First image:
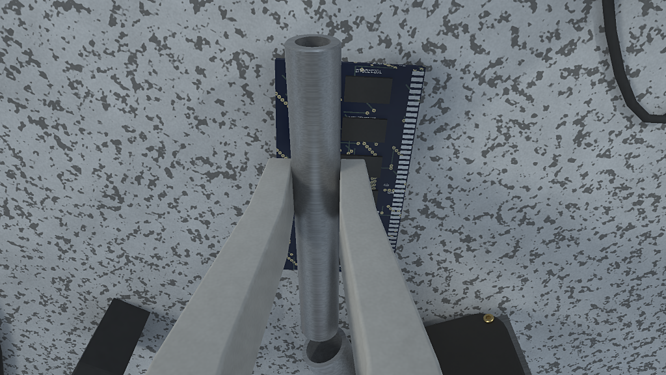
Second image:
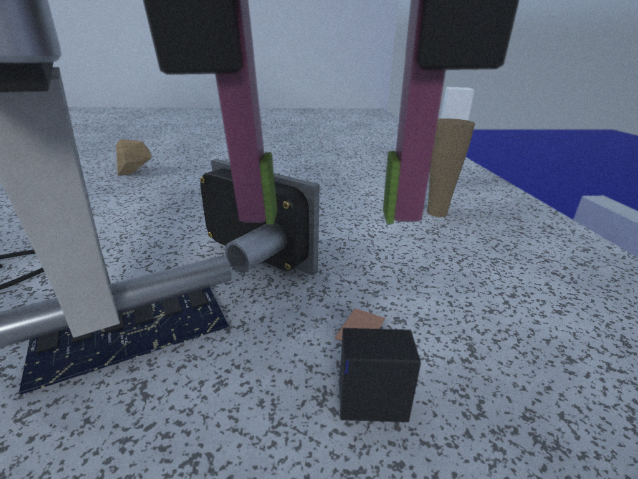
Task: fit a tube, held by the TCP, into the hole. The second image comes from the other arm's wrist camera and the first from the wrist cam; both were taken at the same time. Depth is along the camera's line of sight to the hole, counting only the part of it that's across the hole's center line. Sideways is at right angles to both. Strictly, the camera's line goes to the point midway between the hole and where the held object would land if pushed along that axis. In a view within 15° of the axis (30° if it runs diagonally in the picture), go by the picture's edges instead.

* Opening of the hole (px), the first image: (324, 345)
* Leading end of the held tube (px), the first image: (319, 325)
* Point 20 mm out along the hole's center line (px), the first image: (301, 312)
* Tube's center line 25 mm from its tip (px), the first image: (318, 278)
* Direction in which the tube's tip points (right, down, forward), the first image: [0.00, 0.83, 0.55]
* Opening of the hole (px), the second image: (236, 257)
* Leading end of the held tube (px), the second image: (226, 268)
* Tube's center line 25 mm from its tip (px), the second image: (178, 281)
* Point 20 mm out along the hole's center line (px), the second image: (206, 273)
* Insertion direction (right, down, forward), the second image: [0.57, -0.37, 0.73]
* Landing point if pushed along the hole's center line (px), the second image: (236, 263)
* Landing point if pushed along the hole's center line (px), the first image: (326, 336)
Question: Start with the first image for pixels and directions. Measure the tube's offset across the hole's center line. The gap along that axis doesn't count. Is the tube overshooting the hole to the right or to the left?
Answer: right
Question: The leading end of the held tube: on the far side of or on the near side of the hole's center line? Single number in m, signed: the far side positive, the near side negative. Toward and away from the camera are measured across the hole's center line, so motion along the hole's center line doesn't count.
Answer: 0.0030
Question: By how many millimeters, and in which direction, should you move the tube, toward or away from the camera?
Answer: 3.0 mm toward the camera
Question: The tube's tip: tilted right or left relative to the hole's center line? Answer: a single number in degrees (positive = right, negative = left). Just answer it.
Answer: -20
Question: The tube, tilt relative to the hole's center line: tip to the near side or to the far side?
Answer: Far side
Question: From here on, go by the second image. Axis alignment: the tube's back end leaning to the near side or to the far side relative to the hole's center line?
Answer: Far side
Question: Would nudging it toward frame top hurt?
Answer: No
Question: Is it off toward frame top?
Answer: No
